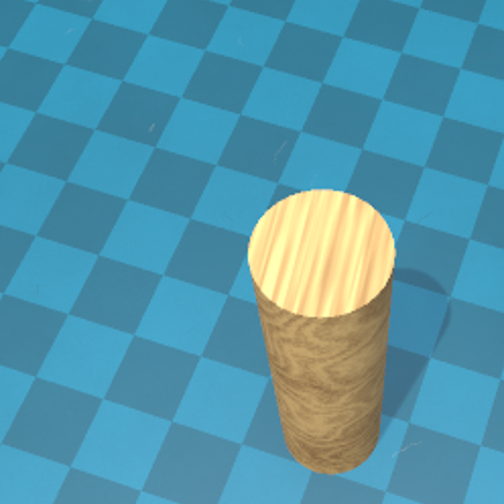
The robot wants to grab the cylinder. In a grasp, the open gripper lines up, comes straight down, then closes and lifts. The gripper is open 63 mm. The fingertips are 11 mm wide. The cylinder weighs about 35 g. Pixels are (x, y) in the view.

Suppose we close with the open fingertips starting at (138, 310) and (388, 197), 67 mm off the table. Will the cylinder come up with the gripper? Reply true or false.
false
